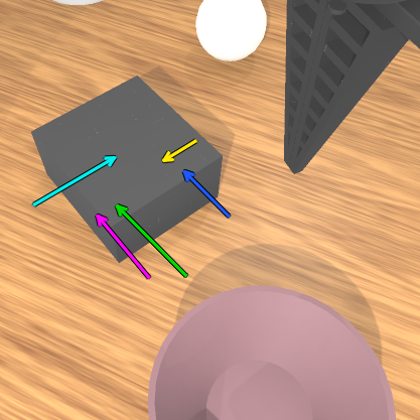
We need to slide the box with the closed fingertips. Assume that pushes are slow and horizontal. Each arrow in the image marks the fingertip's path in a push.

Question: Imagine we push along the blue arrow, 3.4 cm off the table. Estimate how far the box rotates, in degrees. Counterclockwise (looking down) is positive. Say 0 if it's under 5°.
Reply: 9
